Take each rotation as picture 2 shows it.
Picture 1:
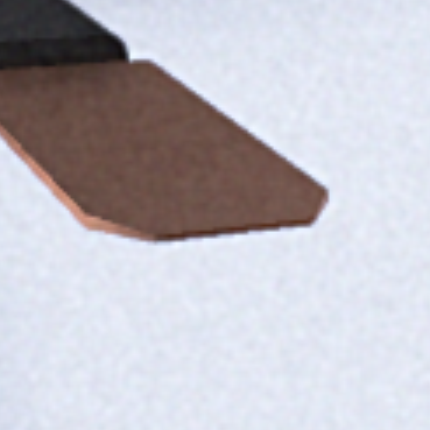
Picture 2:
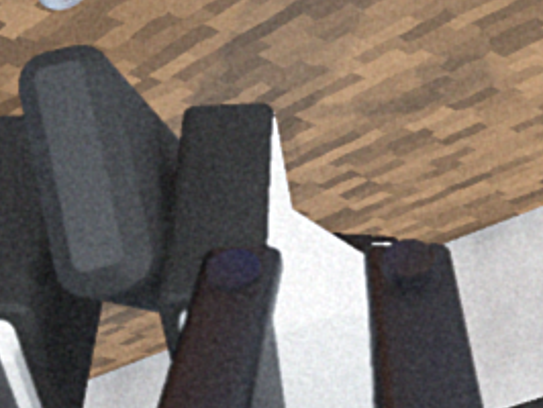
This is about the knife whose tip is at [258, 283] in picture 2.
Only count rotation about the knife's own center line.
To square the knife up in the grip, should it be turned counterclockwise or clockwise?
clockwise
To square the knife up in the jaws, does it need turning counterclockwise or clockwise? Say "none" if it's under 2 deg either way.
clockwise
